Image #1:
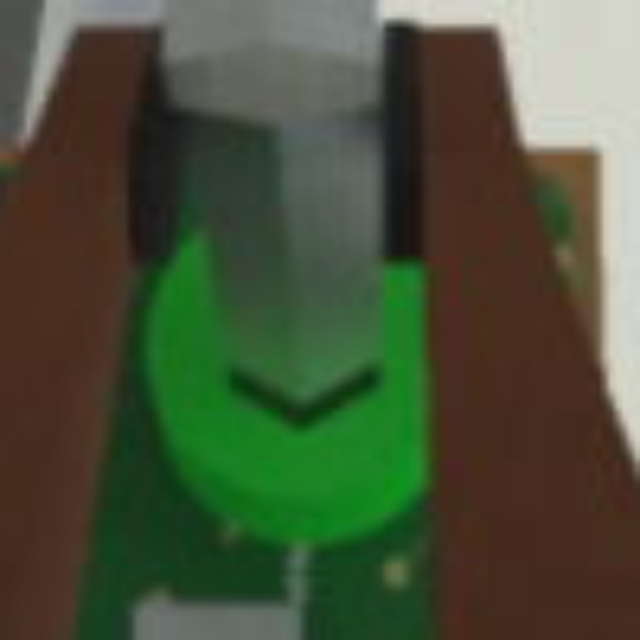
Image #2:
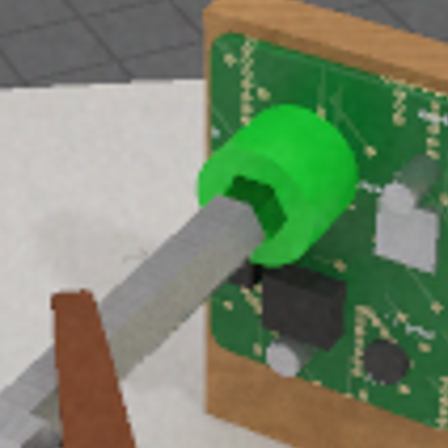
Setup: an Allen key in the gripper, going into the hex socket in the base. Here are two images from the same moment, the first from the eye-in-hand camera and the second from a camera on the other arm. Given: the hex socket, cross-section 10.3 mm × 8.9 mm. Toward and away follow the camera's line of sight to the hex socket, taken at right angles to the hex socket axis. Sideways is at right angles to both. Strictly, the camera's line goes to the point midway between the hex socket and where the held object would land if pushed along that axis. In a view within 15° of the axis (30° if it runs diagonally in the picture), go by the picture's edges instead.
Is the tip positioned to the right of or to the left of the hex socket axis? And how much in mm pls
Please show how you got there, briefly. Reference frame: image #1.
Tip at (303, 319), hex socket at (302, 341)
Gap along the axis ≈ 4.7 mm
Pushed straight in, it lands at (305, 341)
Its miss has a component of 3.4 px to the right
Scale that way ≈ 17.75 px/mm
Offset = 3.4 / 17.75 = 0.2 mm
Answer: 0.2 mm right
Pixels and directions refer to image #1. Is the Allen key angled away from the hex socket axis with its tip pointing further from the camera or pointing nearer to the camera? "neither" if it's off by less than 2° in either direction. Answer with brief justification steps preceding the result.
If it were straight, the Allen key would be seen about 15° from end-on
It's seen about 16° from end-on
Its tail end leans 16 - 15 = 1° further from the camera, so its tip points nearer to the camera
Answer: neither
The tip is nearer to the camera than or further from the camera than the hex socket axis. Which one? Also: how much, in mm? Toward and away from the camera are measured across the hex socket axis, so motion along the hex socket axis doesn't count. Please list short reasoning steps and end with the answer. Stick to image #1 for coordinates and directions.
Image #1: tip at (303, 319), hex socket at (302, 341)
Image #2: tip at (235, 224), hex socket at (253, 207)
Let g be the gap along the axis, d the offset away from image #1's camera, and s the offset to the right in image #1
s ≈ 0.2 mm
In image #1 it looks 1.2 mm out along the axis: 0.26 g + 0.97 d = 1.2
In image #2 it looks 3.2 mm out along the axis: 0.7 g + 0.47 d - 0.54 s = 3.2
Solving: g = 4.7 mm, d = 0.0 mm
Answer: 0.0 mm
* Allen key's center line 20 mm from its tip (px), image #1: (294, 207)
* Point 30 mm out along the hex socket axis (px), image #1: (287, 176)
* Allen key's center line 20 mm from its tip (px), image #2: (152, 303)
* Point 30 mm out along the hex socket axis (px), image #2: (129, 327)
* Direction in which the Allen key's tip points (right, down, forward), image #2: [0.59, -0.52, 0.62]
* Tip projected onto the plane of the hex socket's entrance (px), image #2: (254, 206)
